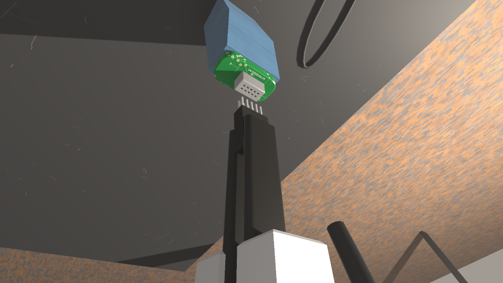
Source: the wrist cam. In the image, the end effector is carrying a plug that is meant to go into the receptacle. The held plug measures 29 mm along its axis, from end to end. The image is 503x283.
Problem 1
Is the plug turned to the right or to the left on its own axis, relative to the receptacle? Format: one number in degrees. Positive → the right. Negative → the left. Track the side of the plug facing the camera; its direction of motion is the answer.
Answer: 0

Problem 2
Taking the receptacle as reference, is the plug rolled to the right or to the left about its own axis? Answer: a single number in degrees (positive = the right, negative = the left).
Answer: 0

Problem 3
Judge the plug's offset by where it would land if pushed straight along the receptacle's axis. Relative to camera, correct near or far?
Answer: Far

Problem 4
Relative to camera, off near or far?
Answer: Near

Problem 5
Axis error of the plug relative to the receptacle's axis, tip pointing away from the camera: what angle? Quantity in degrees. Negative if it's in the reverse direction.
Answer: 1
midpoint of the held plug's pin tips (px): (249, 104)
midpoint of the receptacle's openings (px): (249, 91)
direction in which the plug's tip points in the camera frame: [-0.06, -0.77, 0.64]
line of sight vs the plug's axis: 41°
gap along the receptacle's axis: 0.0317 m
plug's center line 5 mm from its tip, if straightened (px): (250, 111)
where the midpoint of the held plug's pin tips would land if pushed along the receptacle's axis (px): (248, 64)
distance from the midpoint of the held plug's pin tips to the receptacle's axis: 0.0179 m
